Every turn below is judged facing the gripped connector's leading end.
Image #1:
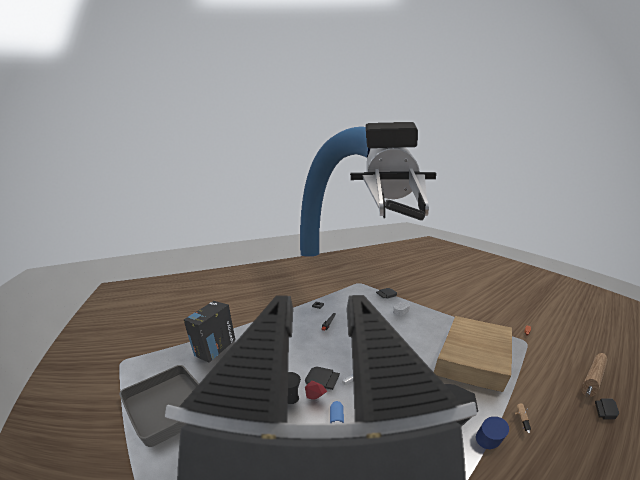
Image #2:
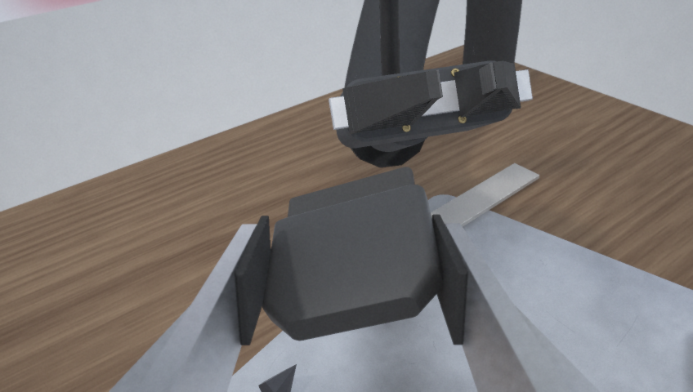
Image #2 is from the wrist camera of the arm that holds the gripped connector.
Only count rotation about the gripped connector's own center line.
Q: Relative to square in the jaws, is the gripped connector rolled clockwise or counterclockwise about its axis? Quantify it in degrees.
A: Clockwise, 19 deg

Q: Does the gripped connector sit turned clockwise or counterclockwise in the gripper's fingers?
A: Clockwise
